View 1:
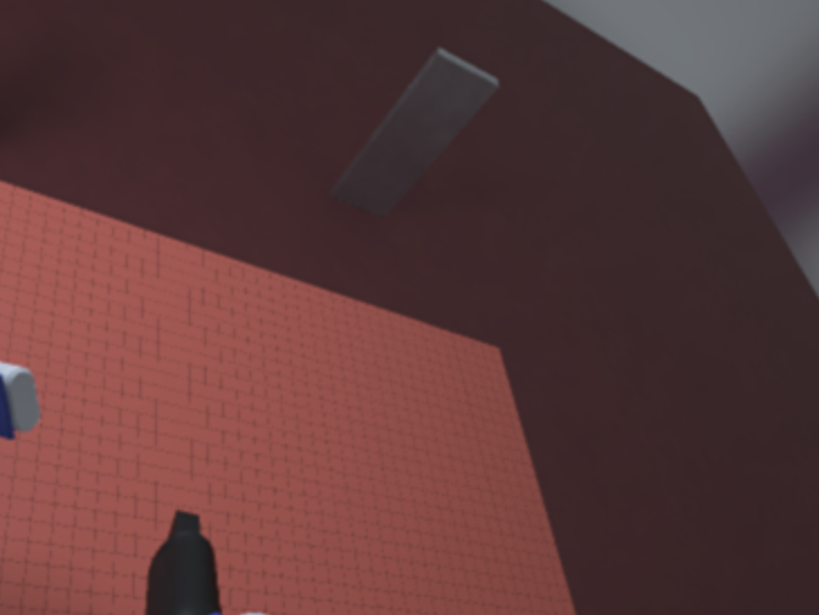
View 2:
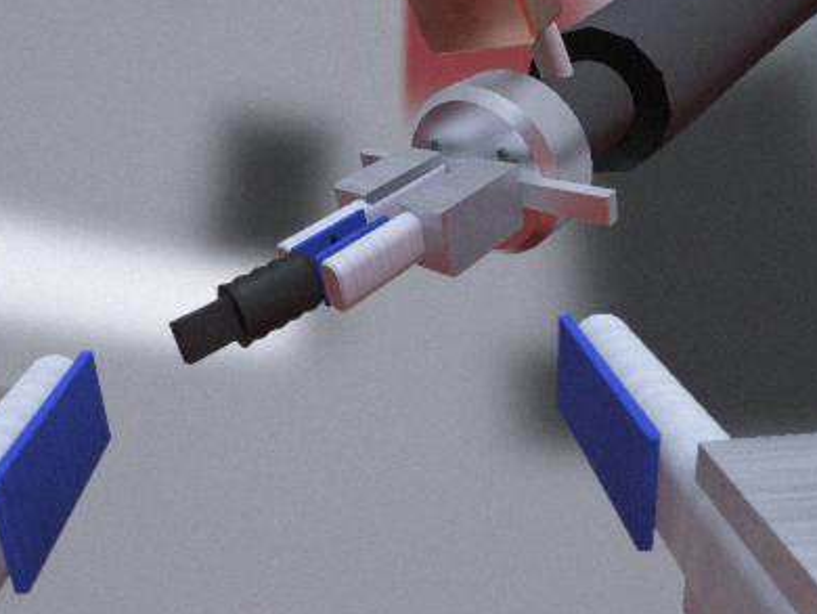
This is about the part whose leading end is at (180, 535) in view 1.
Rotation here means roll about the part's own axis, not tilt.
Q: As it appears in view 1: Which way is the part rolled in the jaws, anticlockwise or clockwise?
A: clockwise
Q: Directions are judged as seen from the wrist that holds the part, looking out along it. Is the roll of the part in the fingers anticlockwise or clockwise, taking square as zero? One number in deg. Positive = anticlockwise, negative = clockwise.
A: -21.2
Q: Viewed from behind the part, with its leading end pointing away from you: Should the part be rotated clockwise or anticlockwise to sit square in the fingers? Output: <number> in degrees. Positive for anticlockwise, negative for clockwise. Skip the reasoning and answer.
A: +21.2
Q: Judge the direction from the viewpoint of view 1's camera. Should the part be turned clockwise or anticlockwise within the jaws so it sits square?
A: anticlockwise
